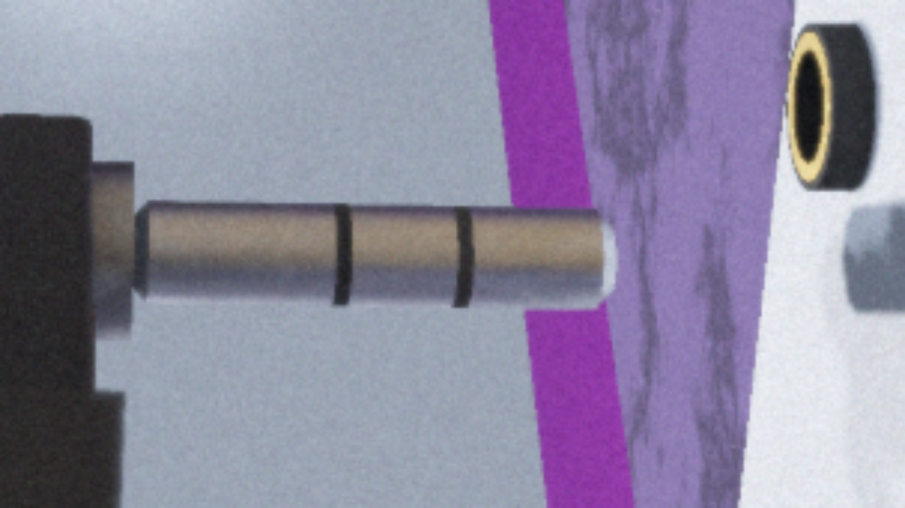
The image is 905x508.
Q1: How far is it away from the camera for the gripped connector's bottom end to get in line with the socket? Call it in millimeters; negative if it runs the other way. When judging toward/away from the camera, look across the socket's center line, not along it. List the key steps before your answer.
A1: Tip at (609, 259), socket at (809, 106)
Gap along the axis ≈ 10.8 mm
Pushed straight in, it lands at (780, 262)
Its miss has a component of 29.2 px farther from the camera
Scale that way ≈ 4.45 px/mm
Offset = 29.2 / 4.45 = 6.6 mm
Final answer: -6.6
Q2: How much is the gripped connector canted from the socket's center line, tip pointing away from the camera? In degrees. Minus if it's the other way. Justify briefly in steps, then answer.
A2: If it were straight, the gripped connector would be seen about 78° from end-on
It's seen about 78° from end-on
Its tail end leans 78 - 78 = 0°
Final answer: 0
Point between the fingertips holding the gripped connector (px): (41, 222)
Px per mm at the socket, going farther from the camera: 4.6
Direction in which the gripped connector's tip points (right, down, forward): [1.00, 0.02, 0.03]
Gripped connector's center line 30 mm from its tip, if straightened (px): (132, 251)
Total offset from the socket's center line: 11.7 mm
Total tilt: 0°
